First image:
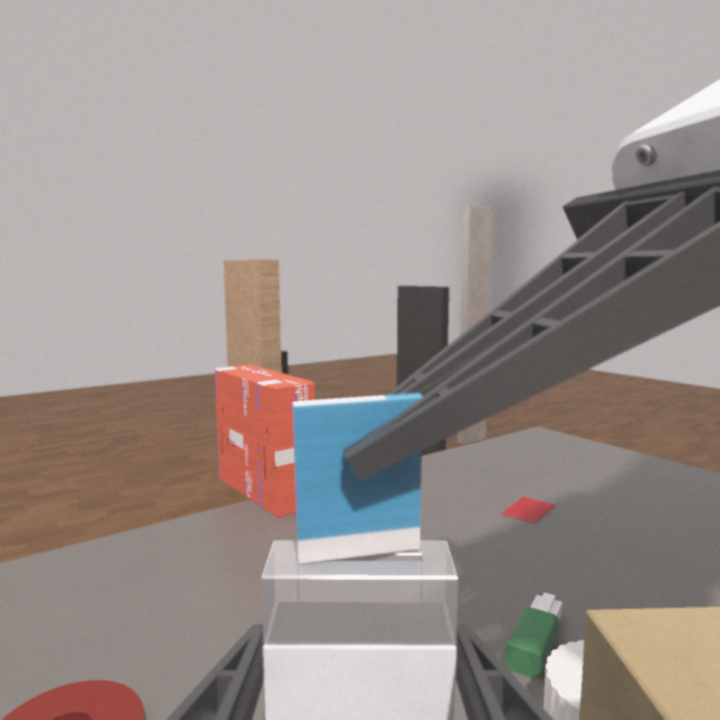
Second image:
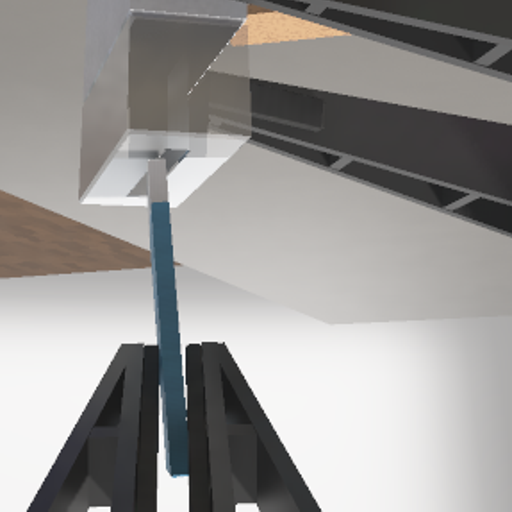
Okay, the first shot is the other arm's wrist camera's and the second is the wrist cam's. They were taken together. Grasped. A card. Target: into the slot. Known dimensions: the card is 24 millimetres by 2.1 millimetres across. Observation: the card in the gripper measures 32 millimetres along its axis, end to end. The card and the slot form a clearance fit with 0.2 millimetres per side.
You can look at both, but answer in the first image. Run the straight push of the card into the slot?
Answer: No. Tilt the card's rear end 5 degrees away from the camera, pivoting on its leading end. Roll it 12 degrees clockwise, as seen from its rear end. Then guide it straight in.
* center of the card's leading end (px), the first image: (359, 553)
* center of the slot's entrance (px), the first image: (359, 557)
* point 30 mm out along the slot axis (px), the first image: (359, 409)
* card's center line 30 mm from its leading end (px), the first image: (358, 409)
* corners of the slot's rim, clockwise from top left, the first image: (298, 553), (421, 553), (422, 560), (296, 560)
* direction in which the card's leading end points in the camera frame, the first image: [0.01, 0.97, 0.25]
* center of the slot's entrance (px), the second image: (156, 175)
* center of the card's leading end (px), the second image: (155, 180)
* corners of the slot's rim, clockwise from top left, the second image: (167, 149), (189, 150), (146, 197), (127, 196)
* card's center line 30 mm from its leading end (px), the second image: (176, 452)
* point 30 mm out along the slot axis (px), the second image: (154, 447)
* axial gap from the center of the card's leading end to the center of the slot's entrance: 0.7 mm
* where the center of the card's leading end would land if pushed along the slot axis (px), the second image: (155, 175)
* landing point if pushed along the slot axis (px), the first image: (359, 556)
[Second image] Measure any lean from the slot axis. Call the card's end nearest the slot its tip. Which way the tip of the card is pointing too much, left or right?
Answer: It points too much to the left.
